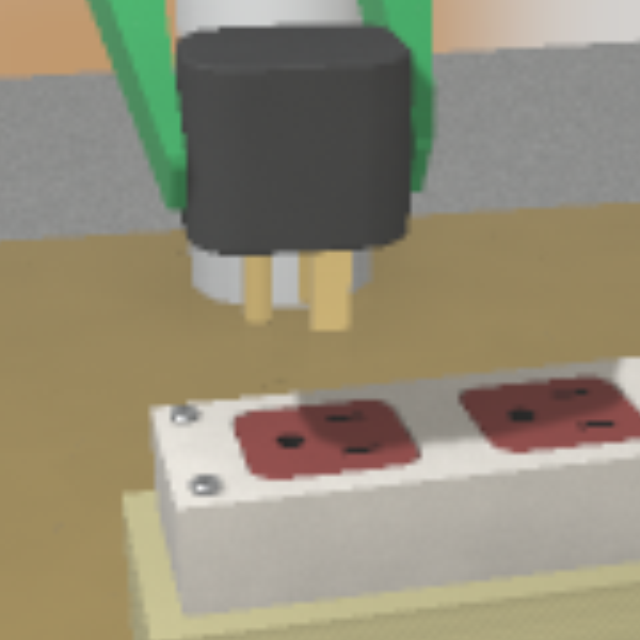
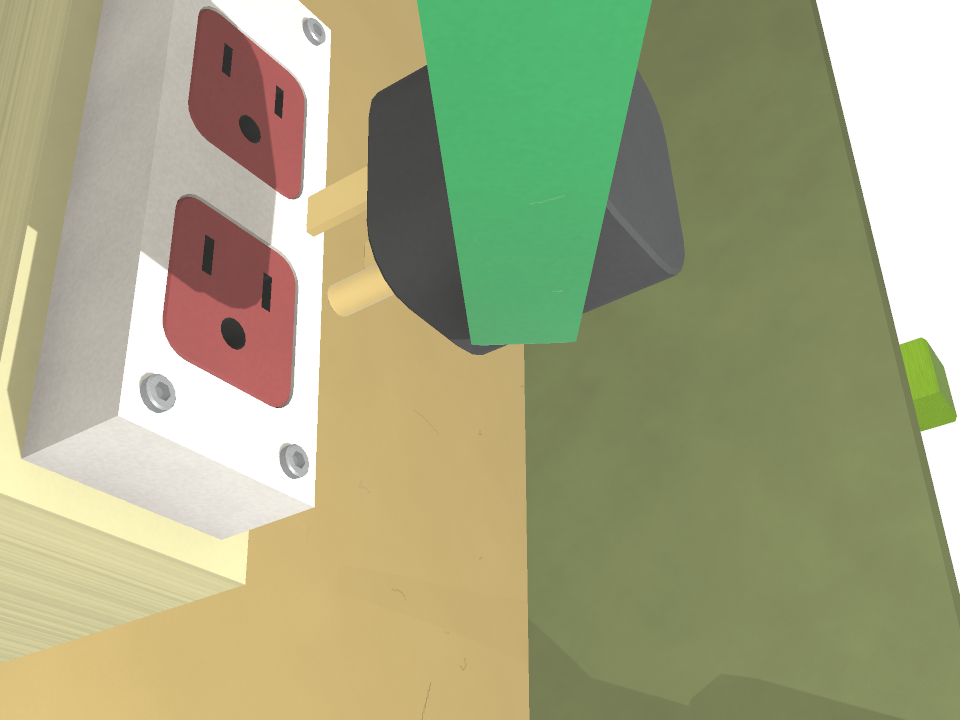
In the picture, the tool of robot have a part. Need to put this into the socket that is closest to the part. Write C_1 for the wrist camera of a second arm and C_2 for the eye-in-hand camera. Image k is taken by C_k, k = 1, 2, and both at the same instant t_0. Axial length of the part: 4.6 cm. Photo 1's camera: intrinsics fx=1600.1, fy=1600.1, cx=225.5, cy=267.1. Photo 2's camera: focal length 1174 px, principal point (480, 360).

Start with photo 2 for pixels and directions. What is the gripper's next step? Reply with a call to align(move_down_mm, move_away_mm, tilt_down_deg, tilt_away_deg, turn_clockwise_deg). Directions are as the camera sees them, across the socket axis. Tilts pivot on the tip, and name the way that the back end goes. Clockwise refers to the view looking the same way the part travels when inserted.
align(-2.1, 4.2, 0, -1, -2)
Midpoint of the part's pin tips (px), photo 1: (293, 317)
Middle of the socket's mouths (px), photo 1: (324, 436)
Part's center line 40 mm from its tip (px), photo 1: (292, 84)
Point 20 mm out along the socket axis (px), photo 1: (321, 329)
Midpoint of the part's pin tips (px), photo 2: (337, 268)
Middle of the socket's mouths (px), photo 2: (236, 301)
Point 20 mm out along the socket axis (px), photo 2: (334, 253)
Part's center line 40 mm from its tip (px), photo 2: (580, 150)
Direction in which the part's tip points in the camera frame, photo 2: [-0.82, 0.34, 0.45]
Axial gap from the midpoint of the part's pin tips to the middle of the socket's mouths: 21.9 mm
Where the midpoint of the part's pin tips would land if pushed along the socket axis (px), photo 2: (226, 321)
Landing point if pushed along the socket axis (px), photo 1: (296, 435)
